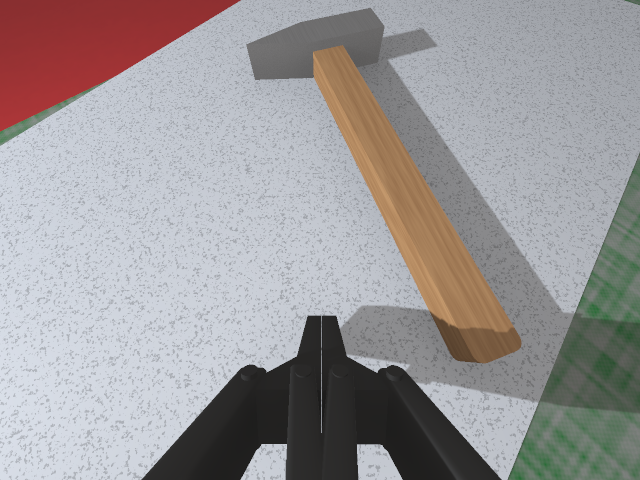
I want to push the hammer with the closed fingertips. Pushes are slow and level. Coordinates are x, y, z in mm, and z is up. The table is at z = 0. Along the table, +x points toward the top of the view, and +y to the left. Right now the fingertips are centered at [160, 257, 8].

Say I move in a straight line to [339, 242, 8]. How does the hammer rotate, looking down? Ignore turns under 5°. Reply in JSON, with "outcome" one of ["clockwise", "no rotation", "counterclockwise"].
{"outcome": "counterclockwise"}

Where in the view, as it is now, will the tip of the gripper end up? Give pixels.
[341, 63]

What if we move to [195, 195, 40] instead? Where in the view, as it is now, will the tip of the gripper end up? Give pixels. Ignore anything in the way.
[489, 227]

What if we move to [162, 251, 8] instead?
[334, 329]
